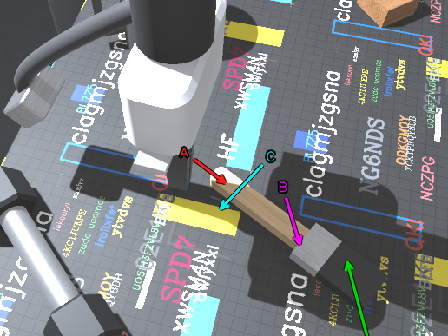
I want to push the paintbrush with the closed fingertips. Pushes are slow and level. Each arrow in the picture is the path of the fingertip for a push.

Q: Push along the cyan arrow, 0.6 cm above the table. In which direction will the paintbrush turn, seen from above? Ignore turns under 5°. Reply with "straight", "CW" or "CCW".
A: CCW
